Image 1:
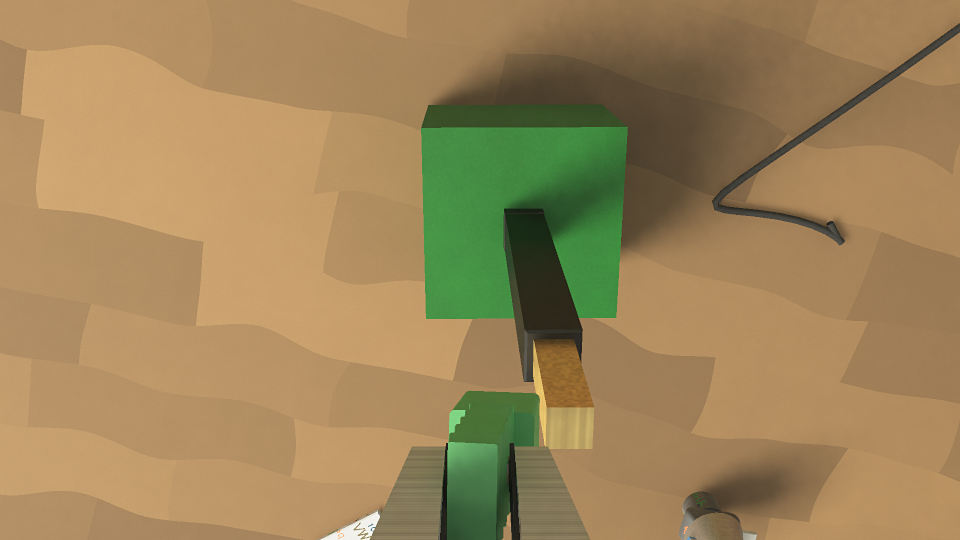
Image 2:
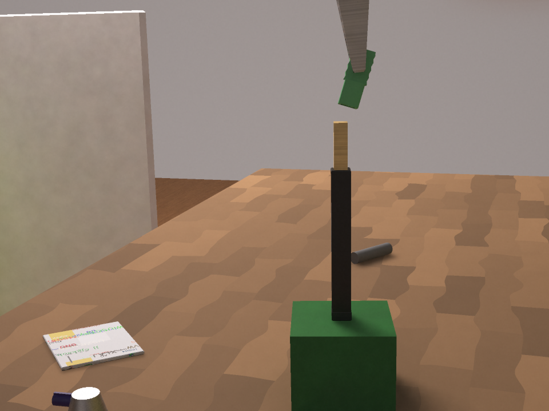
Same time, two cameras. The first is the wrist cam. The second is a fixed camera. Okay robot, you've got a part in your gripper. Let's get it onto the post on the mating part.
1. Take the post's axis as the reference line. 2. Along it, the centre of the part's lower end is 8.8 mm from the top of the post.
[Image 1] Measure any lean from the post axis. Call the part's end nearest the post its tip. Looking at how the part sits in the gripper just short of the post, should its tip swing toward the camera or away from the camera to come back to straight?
Its tip should swing 18° toward the camera.
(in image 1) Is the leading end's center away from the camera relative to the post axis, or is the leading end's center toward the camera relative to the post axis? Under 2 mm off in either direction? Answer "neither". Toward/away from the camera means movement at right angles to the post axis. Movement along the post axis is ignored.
Toward
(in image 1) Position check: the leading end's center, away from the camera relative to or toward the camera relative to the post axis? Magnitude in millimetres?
Toward, 7 mm
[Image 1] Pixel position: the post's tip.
(569, 428)
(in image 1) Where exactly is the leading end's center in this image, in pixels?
(501, 429)
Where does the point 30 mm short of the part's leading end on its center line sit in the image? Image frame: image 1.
(479, 479)
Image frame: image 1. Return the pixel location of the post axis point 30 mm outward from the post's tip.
(593, 530)
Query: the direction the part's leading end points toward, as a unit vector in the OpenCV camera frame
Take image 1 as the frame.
[0.12, -0.04, 0.99]
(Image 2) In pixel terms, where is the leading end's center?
(347, 106)
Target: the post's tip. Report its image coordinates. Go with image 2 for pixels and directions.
(340, 122)
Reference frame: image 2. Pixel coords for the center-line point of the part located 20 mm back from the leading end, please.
(356, 76)
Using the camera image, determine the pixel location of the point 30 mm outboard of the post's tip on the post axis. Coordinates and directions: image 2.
(340, 74)
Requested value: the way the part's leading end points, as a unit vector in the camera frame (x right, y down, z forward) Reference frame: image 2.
[-0.28, 0.96, 0.09]
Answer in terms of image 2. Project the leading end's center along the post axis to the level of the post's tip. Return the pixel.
(347, 119)
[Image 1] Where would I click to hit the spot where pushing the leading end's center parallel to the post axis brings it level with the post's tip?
(499, 404)
